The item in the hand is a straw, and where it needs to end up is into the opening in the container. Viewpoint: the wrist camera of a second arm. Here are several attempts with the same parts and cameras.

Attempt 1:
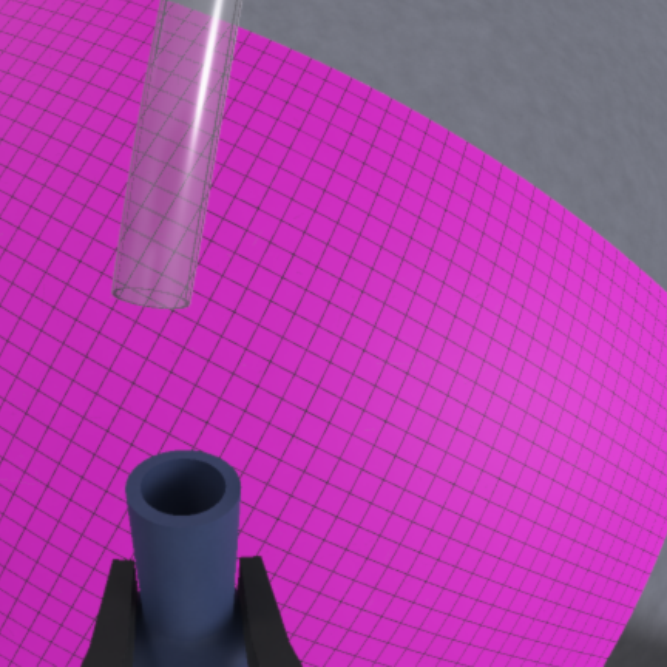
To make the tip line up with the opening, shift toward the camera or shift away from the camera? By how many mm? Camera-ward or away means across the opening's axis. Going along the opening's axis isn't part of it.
2.4 mm away

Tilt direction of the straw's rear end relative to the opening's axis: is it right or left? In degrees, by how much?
11° right

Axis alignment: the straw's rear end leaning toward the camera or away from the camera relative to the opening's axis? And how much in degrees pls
8° away

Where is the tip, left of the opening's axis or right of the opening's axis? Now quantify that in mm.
2.9 mm left

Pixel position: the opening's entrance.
(183, 485)

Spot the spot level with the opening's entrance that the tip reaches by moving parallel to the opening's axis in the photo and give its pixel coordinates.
(163, 497)

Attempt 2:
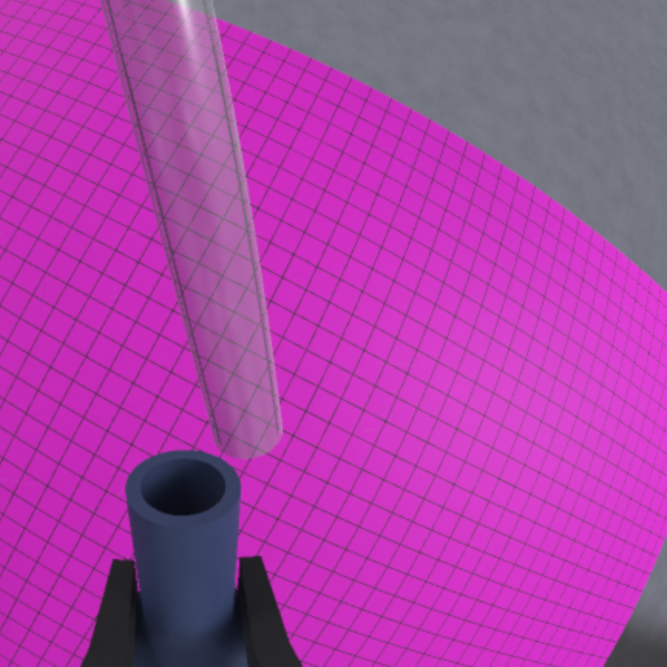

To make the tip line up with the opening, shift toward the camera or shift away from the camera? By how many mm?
2.0 mm away

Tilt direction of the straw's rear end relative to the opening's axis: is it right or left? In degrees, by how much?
10° left

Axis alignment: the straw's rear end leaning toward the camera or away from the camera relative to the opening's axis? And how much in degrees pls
11° toward

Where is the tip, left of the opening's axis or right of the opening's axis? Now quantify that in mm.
8.6 mm right

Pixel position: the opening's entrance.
(183, 485)

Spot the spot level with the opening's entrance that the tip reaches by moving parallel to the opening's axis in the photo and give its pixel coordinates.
(244, 495)

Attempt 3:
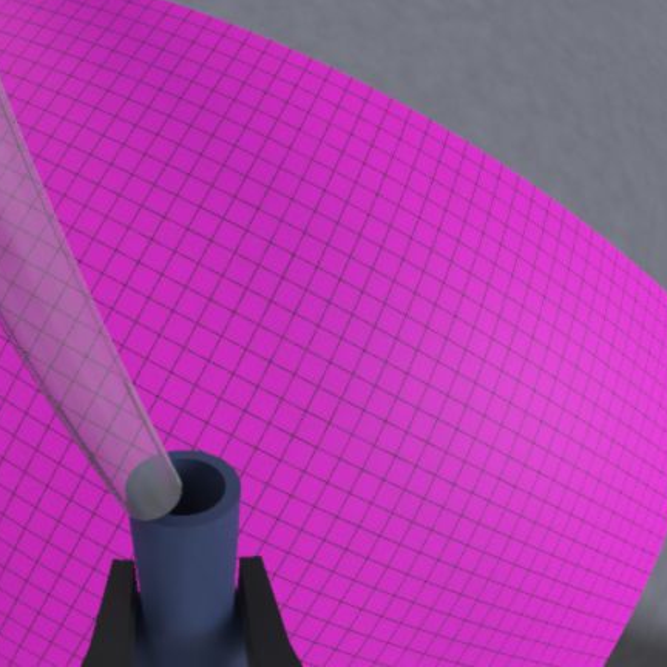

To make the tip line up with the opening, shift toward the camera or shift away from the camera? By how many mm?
3.9 mm away

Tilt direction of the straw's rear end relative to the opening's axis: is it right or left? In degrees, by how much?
14° left

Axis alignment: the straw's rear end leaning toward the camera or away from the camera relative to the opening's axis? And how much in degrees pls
14° toward

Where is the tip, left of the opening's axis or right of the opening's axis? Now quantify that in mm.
4.6 mm left

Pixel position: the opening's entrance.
(183, 485)

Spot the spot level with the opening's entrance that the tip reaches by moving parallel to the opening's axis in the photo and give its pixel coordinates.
(151, 506)

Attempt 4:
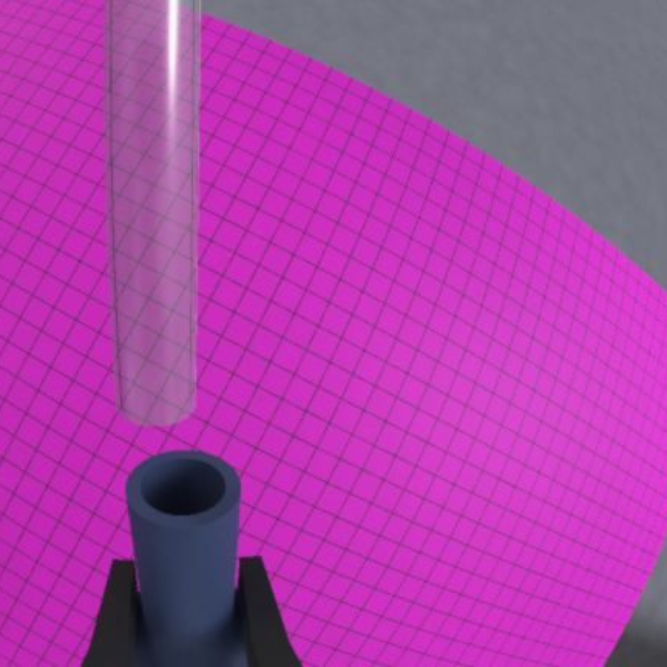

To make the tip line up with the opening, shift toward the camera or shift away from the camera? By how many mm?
6.9 mm away

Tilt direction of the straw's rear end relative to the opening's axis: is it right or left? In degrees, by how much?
2° right

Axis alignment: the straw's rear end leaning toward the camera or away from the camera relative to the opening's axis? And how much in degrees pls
1° away

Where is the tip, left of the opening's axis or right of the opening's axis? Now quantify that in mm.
2.9 mm left

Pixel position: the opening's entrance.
(183, 485)

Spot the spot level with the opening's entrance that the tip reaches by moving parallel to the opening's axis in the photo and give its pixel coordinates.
(164, 521)

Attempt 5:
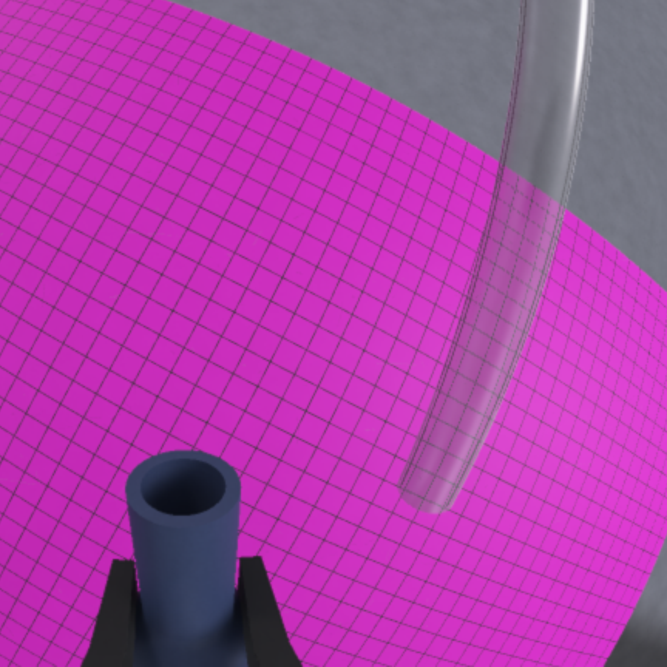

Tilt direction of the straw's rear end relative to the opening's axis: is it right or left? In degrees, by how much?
7° right

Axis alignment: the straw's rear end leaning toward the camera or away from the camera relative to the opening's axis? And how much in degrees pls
2° away

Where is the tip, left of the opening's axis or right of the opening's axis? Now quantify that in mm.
34.2 mm right

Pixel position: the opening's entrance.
(183, 485)

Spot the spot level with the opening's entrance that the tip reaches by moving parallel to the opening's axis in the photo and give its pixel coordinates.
(422, 501)

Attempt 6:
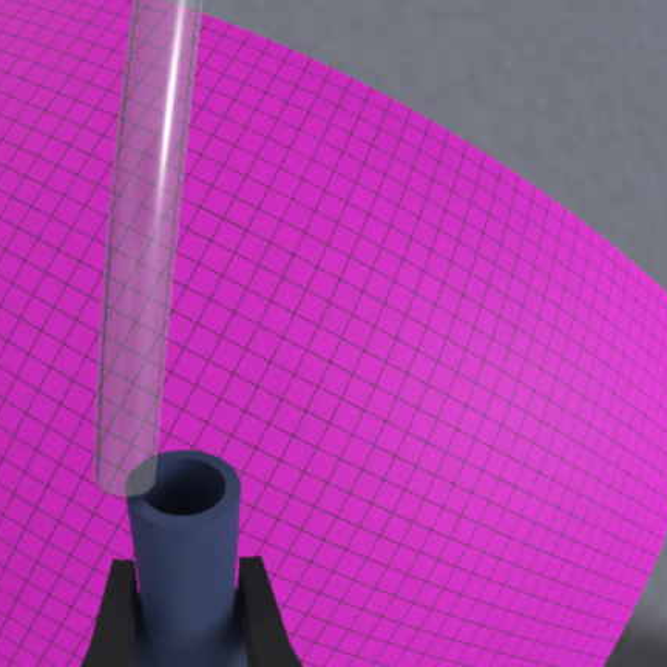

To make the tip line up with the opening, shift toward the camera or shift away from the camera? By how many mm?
1.1 mm toward

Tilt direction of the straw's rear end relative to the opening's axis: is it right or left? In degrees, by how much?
8° right

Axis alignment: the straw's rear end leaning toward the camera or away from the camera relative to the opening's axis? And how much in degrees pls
10° away

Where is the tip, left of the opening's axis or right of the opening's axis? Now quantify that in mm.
8.3 mm left

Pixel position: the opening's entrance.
(183, 485)

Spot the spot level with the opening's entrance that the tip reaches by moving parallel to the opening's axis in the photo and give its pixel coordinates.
(124, 484)

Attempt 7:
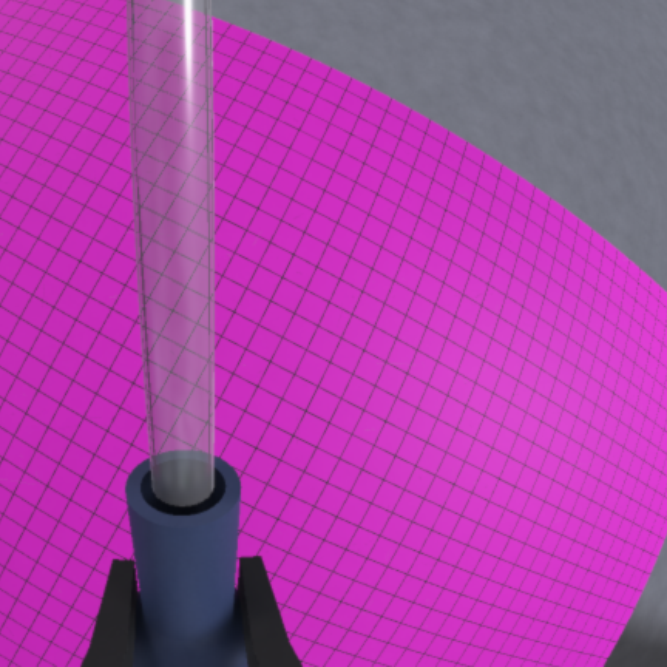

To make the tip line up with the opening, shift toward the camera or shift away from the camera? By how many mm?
0.0 mm

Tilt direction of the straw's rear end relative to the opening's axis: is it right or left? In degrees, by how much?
0°

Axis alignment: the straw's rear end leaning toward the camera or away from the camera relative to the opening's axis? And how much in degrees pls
0°

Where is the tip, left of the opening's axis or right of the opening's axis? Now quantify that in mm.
0.0 mm

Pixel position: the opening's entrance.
(183, 485)

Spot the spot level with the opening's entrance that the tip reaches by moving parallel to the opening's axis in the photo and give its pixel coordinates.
(183, 485)

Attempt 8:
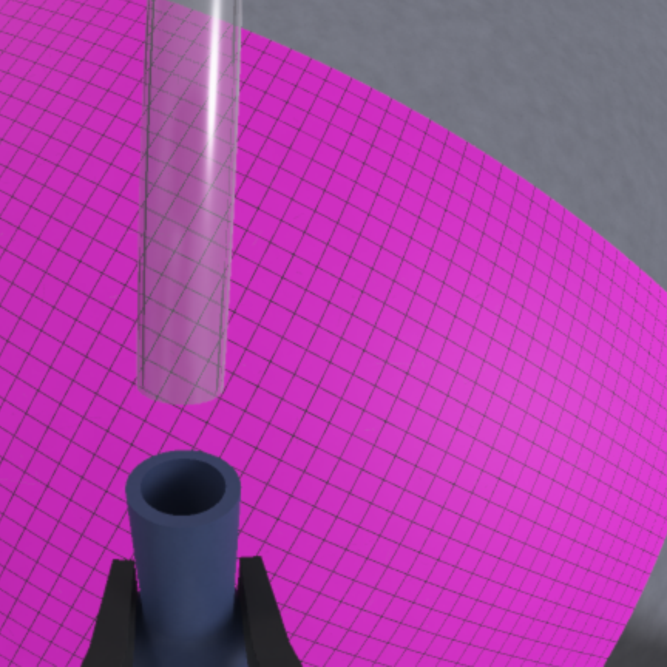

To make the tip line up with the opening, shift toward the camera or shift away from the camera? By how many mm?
9.9 mm away

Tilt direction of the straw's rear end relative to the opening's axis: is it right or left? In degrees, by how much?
3° right

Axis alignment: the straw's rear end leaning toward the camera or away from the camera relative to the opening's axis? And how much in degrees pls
7° away

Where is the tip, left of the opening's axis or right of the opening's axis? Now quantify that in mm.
0.1 mm right

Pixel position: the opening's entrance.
(183, 485)

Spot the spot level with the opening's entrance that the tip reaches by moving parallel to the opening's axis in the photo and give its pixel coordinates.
(185, 537)
